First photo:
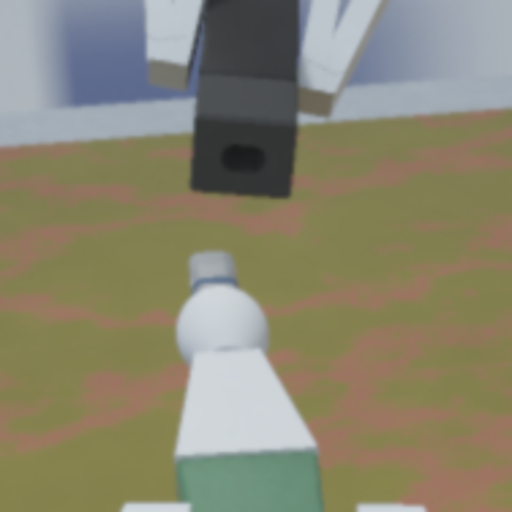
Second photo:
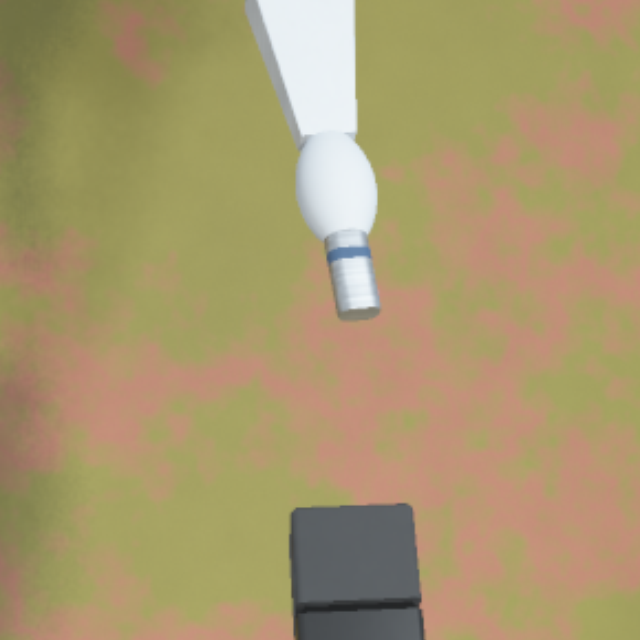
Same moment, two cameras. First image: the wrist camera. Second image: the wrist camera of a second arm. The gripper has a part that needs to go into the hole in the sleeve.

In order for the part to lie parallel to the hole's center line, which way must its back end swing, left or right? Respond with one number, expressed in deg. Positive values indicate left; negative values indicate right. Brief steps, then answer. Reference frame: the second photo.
Tip at [359, 314]
30 mm back along its center line: [307, 36]
If it were straight, that would be at [338, 61]
The difference has a component of 29.5 px left
At about 9.99 px/mm, that's 29.5 / 9.99 = 3.0 mm
Its back end leans asin(3.0 / 30) = 6° that way, so its tip points right
Answer: -6

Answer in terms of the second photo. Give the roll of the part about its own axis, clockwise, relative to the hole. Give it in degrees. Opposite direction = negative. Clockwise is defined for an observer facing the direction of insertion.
-5

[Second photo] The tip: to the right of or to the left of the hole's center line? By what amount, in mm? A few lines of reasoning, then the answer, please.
Tip at [359, 314], hole at [349, 525]
Gap along the axis ≈ 21.2 mm
Pushed straight in, it lands at [376, 520]
Its miss has a component of 28.1 px right
Scale that way ≈ 11.3 px/mm
Offset = 28.1 / 11.3 = 2.5 mm
Answer: 2.5 mm right

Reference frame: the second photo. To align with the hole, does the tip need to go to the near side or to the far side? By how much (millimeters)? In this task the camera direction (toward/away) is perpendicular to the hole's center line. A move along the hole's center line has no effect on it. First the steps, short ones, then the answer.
The second photo: tip at [359, 314], hole at [349, 525]
The first photo: tip at [211, 265], hole at [243, 159]
Let g be the gap along the axis, d the offset away from the second photo's camera, and s the offset to the right in the second photo
s ≈ 2.5 mm
In the second photo it looks 19.7 mm out along the axis: 0.91 g - 0.41 d = 19.7
In the first photo it looks 9.8 mm out along the axis: 0.5 g + 0.86 d - 0.11 s = 9.8
Solving: g = 21.3 mm, d = -0.7 mm
Answer: 0.7 mm to the far side

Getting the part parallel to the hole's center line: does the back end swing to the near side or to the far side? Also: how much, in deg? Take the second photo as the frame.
8 deg to the far side
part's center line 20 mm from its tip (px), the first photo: [229, 375]
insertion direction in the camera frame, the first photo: [0.02, -0.62, 0.78]
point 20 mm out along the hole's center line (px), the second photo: [334, 332]
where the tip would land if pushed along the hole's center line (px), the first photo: [220, 148]

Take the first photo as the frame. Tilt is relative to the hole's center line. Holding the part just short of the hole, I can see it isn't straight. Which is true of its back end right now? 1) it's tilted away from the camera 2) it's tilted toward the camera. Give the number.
2

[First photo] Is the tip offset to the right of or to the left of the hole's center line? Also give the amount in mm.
2.4 mm left

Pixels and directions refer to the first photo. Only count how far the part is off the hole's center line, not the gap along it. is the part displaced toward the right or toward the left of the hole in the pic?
toward the left
